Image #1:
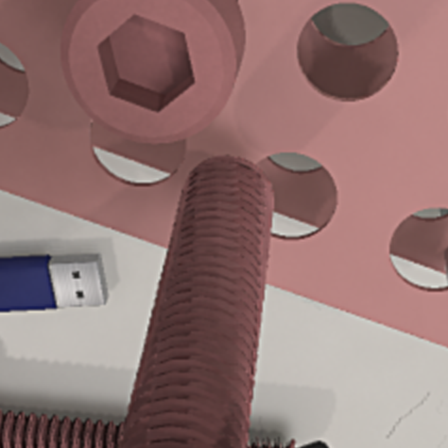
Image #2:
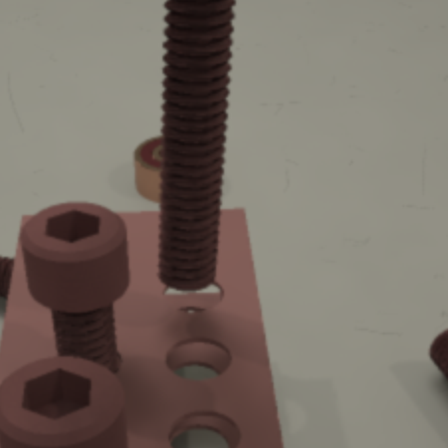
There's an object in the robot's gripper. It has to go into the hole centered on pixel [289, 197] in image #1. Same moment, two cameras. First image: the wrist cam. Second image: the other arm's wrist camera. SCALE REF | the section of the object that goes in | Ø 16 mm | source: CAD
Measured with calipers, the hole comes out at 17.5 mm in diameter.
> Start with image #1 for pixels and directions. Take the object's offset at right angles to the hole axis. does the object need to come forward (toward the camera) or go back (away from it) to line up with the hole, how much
back, 3.7 mm

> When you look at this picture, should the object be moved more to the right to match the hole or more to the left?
right

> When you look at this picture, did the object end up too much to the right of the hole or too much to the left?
left

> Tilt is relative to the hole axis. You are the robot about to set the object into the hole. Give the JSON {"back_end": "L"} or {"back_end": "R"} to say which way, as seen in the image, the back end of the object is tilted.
{"back_end": "R"}

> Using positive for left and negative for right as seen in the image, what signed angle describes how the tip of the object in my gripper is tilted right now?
2°

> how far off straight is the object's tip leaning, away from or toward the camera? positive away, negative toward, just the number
-4°

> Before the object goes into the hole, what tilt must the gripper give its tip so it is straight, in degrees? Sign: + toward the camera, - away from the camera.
-4°

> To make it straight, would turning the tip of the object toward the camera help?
No
